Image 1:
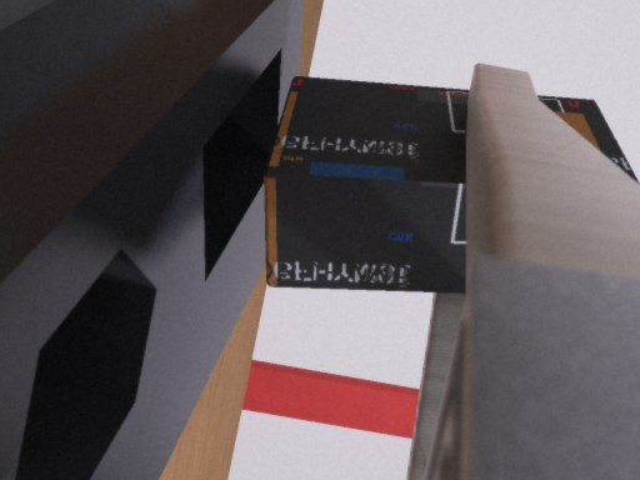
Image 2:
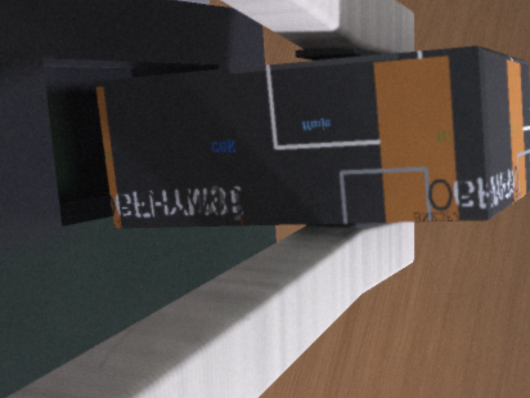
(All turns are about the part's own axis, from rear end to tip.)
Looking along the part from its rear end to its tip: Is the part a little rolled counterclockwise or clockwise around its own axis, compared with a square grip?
counterclockwise

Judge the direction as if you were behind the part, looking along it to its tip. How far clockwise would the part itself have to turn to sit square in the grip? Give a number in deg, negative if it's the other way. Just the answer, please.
+3
